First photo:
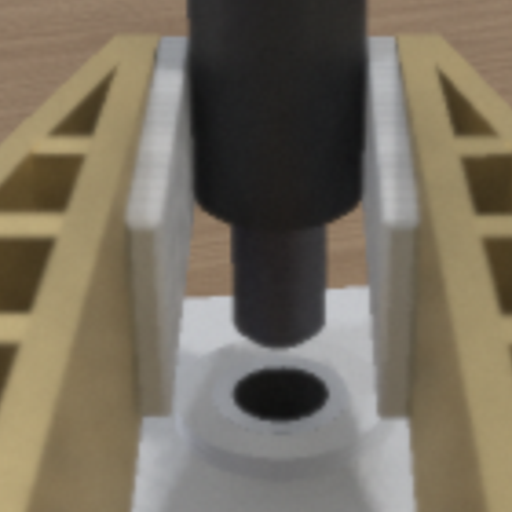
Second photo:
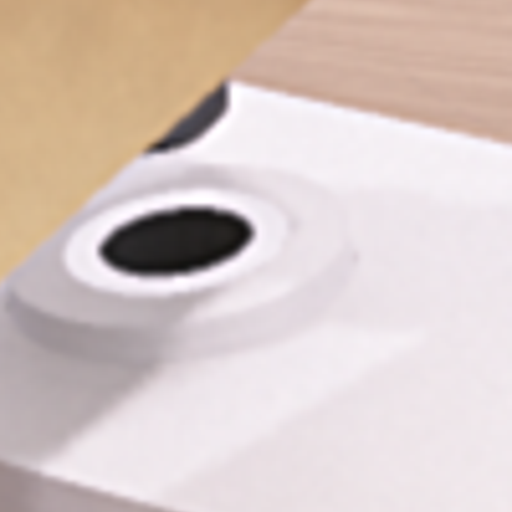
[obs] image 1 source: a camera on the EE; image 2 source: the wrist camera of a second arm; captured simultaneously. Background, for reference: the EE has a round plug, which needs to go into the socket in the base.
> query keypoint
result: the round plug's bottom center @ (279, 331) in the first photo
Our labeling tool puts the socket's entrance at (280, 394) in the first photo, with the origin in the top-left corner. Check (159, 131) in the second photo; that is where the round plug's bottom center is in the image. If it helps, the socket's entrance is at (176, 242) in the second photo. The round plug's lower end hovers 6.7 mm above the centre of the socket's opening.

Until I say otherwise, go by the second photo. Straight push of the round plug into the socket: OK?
Yes. It's lined up and straight, so push it straight in.
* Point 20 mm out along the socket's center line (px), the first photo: (279, 196)
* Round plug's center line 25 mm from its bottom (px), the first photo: (277, 67)
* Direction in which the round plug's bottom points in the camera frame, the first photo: [0.00, 0.91, 0.40]
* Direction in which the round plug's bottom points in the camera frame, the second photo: [0.07, 0.91, 0.42]
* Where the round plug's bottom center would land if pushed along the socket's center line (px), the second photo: (175, 241)
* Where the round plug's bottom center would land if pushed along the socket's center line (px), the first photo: (279, 394)
